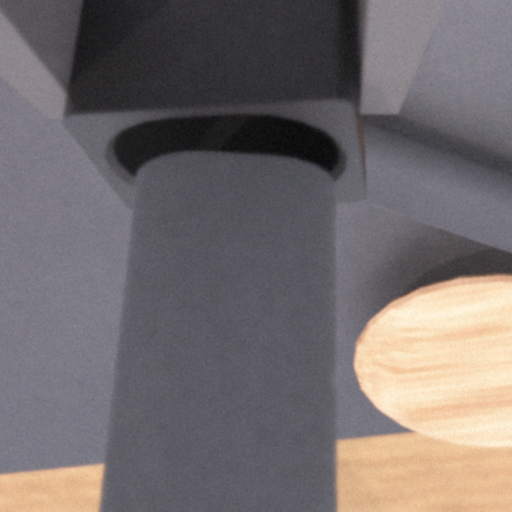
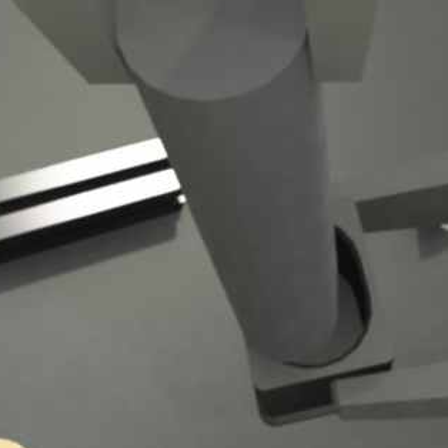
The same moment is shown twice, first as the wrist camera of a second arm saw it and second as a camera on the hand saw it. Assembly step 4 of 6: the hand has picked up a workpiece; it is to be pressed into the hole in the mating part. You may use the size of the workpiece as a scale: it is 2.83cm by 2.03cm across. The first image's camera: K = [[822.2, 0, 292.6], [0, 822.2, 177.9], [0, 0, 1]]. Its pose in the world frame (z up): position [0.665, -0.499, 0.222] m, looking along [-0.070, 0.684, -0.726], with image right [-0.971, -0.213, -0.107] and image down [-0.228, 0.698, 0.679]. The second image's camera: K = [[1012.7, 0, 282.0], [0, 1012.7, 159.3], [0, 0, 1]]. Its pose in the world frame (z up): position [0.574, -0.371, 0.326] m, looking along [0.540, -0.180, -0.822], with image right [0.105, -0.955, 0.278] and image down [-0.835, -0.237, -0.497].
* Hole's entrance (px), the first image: (226, 163)
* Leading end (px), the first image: (236, 186)
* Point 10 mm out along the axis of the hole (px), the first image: (222, 229)
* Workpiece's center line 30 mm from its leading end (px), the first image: (225, 402)
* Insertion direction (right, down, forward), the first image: [0.02, -0.89, 0.45]
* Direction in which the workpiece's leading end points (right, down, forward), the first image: [0.02, -0.90, 0.44]
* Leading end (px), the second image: (288, 294)
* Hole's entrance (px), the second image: (305, 289)
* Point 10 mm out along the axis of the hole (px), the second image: (303, 274)
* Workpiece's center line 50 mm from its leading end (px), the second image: (267, 205)
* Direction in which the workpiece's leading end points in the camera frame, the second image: [0.07, 0.41, 0.91]
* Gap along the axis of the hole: 2 mm
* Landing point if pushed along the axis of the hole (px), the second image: (289, 297)
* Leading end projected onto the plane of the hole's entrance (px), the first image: (237, 174)
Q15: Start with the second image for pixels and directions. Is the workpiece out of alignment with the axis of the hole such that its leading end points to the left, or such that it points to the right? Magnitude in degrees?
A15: Right, 1°
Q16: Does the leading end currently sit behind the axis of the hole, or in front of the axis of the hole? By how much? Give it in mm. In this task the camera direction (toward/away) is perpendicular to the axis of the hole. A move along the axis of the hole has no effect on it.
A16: In front, 1 mm
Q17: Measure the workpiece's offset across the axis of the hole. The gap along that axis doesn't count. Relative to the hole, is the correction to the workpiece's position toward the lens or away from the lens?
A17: Away from the lens
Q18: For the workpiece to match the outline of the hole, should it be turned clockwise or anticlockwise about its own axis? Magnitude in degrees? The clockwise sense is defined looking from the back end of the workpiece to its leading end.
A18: Anticlockwise, 14°
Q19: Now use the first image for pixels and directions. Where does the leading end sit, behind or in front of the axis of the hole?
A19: Behind
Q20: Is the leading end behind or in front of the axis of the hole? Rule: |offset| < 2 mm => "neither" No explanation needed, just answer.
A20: Behind
